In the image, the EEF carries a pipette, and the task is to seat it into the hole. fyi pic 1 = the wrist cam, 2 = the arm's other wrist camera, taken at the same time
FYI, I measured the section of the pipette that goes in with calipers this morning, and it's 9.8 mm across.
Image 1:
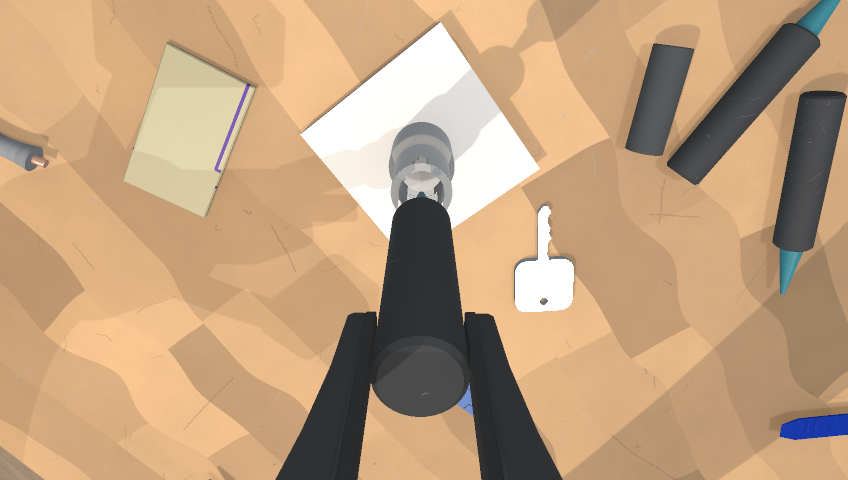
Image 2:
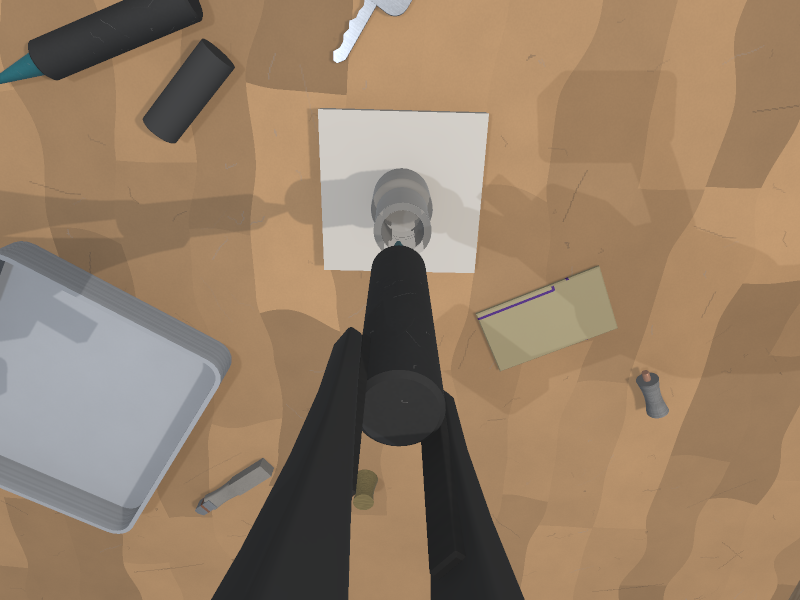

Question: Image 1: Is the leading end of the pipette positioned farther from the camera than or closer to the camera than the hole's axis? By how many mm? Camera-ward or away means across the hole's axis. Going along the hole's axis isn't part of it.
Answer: 2.3 mm closer
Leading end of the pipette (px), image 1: [421, 194]
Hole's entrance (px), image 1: [421, 193]
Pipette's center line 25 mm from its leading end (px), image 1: [421, 224]
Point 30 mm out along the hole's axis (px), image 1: [421, 228]
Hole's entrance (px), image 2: [402, 231]
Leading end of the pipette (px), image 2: [398, 243]
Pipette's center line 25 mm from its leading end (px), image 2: [398, 270]
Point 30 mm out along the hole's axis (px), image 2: [403, 260]
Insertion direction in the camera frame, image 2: [0.00, -0.41, 0.91]
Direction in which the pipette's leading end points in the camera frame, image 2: [0.00, -0.41, 0.91]
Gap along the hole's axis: 8.0 mm
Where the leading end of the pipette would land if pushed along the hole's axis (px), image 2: [398, 236]
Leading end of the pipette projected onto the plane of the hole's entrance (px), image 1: [421, 186]

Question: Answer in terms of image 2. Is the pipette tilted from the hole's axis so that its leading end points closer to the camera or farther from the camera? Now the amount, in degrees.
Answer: 0 degrees

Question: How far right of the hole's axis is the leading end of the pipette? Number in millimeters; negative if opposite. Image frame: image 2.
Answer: -1.5

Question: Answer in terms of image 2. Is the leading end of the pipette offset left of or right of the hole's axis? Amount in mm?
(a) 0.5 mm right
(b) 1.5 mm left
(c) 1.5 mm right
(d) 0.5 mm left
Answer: b
